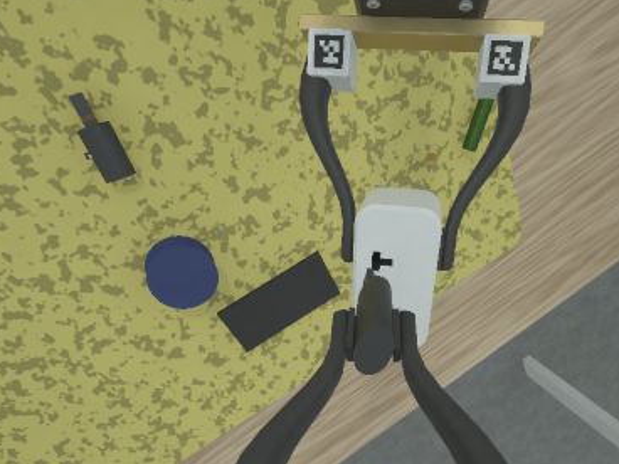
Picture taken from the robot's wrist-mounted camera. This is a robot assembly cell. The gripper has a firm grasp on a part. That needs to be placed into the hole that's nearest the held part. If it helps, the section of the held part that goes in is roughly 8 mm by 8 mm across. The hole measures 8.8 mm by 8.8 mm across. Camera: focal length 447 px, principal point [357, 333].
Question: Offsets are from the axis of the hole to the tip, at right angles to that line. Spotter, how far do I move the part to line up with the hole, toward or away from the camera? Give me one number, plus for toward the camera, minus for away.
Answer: +4.8 mm
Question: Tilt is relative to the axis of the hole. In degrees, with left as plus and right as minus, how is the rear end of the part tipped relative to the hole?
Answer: -7°
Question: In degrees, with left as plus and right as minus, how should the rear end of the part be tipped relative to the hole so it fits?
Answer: +7°
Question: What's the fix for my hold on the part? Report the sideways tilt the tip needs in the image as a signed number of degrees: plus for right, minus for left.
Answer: 7°
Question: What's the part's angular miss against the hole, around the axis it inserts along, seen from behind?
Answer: 13 degrees clockwise
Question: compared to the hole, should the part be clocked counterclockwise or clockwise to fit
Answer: counterclockwise
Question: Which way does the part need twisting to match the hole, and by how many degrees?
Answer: Counterclockwise, 13°
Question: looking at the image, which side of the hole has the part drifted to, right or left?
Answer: left
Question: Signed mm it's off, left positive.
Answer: 1.5 mm
